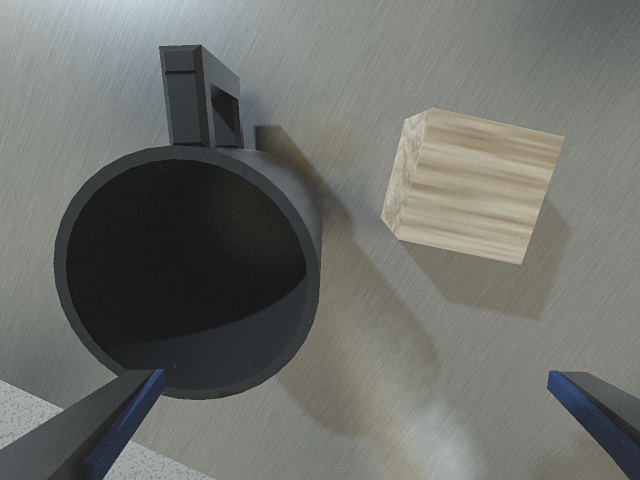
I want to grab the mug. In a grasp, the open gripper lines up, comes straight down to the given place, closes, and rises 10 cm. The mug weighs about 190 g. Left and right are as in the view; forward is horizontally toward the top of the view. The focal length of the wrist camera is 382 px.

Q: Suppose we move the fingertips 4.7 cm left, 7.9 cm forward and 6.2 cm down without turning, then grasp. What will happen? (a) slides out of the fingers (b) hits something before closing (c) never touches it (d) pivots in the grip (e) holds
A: e

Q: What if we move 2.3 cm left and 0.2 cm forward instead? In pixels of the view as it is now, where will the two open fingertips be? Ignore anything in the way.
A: (69, 368) and (449, 370)

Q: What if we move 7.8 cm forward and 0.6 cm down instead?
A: (144, 31) and (581, 27)

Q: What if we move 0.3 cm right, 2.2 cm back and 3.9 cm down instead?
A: (224, 368) and (484, 369)

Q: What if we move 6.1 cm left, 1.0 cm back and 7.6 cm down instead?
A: (101, 297) and (307, 297)

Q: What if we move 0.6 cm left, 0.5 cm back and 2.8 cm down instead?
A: (186, 341) and (477, 342)

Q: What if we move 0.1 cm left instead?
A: (163, 377) and (544, 378)

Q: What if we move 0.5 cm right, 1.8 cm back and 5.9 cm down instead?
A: (241, 333) and (470, 334)
